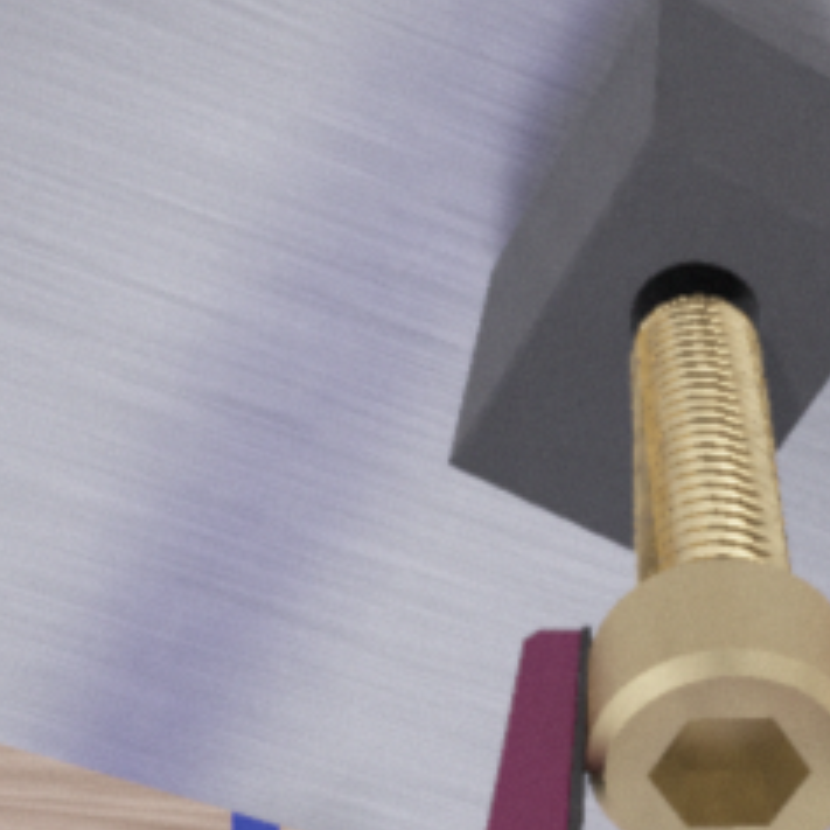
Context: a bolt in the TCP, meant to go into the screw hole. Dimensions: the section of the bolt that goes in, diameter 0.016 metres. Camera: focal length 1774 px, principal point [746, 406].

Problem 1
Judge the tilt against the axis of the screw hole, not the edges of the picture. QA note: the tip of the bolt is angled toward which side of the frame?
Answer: Left
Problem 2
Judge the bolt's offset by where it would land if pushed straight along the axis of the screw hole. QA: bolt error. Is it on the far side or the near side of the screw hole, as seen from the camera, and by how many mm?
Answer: Near side, 1.2 mm
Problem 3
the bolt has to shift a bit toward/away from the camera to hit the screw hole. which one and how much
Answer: away, 1.2 mm
